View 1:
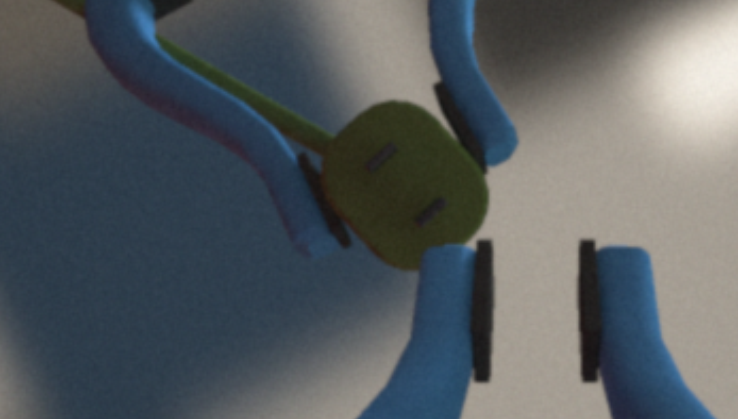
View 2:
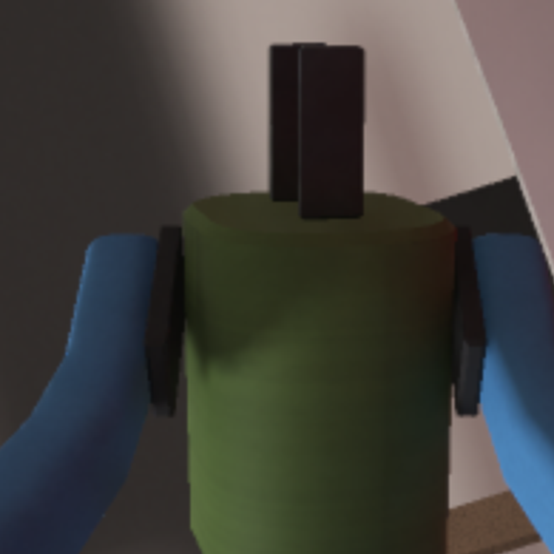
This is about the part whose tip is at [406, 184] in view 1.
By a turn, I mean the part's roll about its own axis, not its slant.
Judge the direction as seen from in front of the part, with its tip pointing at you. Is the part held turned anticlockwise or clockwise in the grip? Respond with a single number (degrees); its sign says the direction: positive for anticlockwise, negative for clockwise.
15
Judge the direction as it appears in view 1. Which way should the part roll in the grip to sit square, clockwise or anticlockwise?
clockwise
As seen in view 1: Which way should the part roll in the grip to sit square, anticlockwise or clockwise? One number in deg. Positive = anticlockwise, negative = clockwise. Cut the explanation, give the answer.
-15
